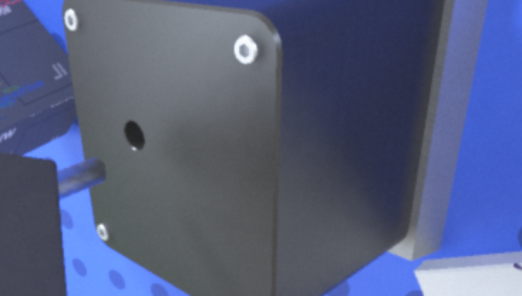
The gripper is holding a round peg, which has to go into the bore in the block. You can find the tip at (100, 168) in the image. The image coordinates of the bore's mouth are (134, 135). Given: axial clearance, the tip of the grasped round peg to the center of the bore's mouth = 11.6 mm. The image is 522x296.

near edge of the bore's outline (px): (142, 131)
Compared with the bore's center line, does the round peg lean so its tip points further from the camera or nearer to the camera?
further
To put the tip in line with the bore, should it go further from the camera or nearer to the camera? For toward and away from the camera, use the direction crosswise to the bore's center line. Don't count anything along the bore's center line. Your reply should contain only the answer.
further
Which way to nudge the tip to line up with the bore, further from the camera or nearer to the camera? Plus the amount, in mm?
further, 2 mm
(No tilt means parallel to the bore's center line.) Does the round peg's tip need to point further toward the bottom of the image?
No
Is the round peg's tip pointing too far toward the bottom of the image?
Yes
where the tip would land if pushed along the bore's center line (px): (145, 148)
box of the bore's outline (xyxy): [124, 121, 144, 149]
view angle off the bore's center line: 56°
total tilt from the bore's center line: 7°
